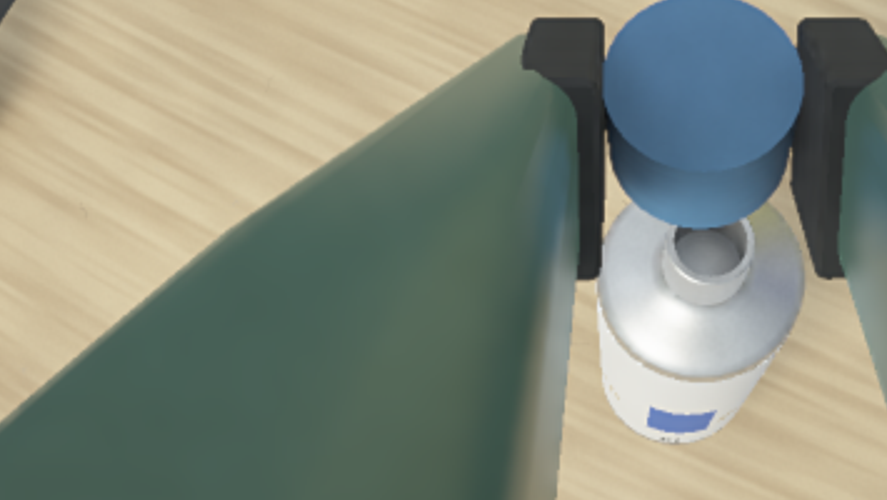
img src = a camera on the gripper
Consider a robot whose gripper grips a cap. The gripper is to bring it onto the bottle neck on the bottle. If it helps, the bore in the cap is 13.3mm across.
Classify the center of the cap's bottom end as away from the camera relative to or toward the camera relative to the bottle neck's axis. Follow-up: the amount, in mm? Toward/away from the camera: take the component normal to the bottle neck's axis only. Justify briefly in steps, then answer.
Lower end at (699, 144), bottle neck at (710, 240)
Gap along the axis ≈ 43.6 mm
Pushed straight on, it lands at (678, 259)
Its miss has a component of 25.7 px toward the camera
Scale that way ≈ 7.3 px/mm
Offset = 25.7 / 7.3 = 3.5 mm
Answer: Toward, 3.5 mm
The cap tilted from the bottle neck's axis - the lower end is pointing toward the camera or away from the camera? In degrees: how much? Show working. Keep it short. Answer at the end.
Lower end at (699, 144)
10 mm back along its center line: (701, 98)
If it were straight, that would be at (705, 106)
The difference has a component of 6.5 px away from the camera
At about 10.2 px/mm, that's 6.5 / 10.2 = 0.6 mm
Its top leans asin(0.6 / 10) = 3° that way, so its lower end points toward the camera
Answer: Toward, 3°
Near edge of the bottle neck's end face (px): (701, 283)
